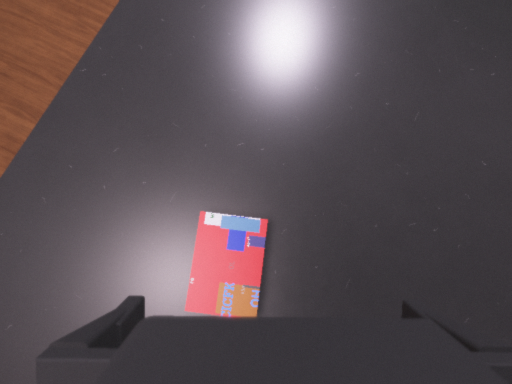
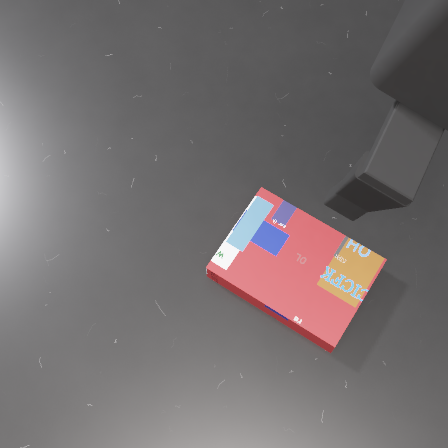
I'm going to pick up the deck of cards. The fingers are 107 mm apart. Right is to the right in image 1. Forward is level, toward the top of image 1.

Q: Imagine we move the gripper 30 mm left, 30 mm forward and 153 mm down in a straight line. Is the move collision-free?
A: Yes
